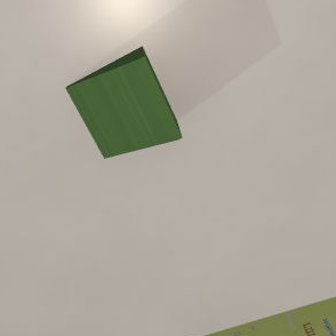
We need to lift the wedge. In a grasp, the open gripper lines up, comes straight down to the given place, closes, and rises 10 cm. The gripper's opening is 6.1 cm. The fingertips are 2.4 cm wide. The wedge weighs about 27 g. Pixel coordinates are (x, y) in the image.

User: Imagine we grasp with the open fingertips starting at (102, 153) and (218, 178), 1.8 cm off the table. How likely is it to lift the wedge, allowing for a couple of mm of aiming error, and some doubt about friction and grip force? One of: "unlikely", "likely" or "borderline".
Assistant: unlikely
